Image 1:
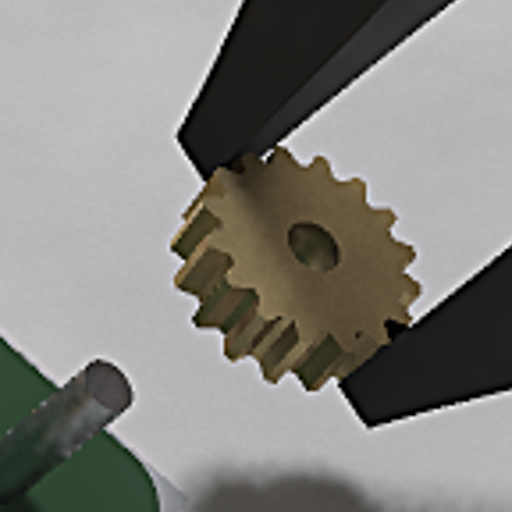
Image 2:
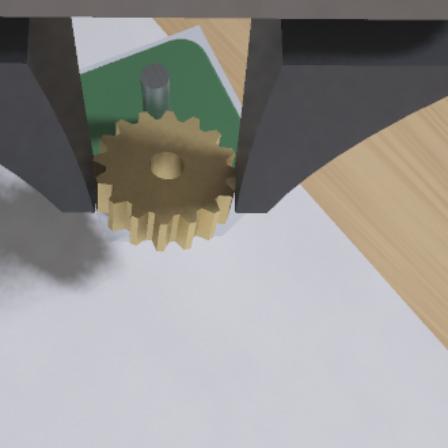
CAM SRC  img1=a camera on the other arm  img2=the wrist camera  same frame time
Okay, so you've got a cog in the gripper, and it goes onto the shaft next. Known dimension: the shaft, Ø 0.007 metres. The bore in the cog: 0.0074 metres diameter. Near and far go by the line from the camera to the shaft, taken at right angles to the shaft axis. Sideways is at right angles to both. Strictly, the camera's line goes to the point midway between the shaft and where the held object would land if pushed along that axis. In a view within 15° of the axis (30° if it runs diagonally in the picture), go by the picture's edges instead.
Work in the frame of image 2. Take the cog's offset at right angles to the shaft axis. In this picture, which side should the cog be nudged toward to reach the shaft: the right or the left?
It should be nudged toward the left.
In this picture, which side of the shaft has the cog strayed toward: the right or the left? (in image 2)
It has strayed toward the right.
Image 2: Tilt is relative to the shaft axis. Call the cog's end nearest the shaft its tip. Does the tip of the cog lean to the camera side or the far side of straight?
It leans to the camera side, by 11°.
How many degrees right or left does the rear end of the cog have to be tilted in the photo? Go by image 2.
6° left.
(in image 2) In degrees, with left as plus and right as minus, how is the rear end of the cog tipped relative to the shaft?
-6°
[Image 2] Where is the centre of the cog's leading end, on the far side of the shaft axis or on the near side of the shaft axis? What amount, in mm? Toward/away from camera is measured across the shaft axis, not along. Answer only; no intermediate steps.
near side, 33.3 mm
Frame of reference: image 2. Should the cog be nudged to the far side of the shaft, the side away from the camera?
Yes
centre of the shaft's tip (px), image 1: (108, 385)
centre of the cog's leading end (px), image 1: (279, 287)
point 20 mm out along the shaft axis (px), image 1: (215, 296)
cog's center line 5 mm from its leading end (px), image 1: (297, 265)
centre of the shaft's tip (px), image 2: (154, 76)
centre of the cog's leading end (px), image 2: (163, 194)
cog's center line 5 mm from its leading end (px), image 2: (165, 179)
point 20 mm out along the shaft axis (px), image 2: (151, 14)
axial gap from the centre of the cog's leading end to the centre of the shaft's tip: 4.3 mm
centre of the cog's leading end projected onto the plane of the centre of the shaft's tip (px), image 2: (163, 203)
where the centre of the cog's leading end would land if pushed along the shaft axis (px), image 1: (257, 305)
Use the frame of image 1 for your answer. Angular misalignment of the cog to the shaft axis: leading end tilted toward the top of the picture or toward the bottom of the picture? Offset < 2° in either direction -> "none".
down
